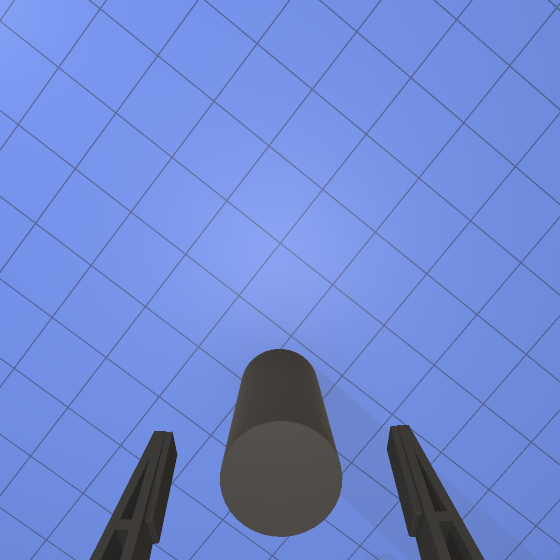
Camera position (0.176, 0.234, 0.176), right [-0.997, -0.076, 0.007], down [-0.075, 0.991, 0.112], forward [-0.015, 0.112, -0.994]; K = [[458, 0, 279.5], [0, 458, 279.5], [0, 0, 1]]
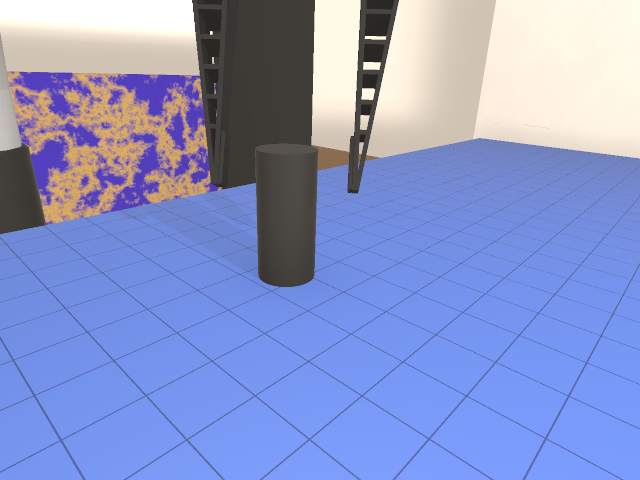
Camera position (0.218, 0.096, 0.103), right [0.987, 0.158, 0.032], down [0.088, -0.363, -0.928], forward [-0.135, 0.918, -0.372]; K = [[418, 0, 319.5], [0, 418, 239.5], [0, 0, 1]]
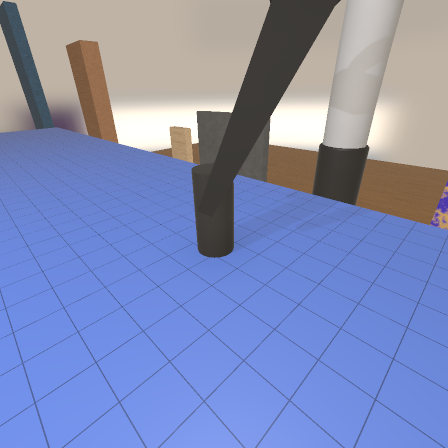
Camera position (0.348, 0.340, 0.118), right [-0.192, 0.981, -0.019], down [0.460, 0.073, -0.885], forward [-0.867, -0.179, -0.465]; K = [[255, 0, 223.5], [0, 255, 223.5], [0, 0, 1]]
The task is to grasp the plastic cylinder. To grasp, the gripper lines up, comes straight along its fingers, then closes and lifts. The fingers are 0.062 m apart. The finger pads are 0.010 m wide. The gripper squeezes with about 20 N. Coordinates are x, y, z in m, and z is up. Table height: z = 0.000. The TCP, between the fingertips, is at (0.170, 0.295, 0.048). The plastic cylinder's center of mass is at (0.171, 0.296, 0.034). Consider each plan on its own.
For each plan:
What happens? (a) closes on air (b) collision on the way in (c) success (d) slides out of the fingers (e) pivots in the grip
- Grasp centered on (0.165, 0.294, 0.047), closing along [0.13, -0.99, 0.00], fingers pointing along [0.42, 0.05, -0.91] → c
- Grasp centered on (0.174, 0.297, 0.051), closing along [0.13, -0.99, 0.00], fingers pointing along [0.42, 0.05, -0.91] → c
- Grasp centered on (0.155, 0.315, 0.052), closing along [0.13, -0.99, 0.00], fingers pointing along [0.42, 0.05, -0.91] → b
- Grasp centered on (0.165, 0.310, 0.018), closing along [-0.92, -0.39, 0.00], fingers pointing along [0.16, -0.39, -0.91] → d
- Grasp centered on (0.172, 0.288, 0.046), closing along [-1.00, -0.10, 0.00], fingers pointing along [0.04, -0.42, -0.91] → c
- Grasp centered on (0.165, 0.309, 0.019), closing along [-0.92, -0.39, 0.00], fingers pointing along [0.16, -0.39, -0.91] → d
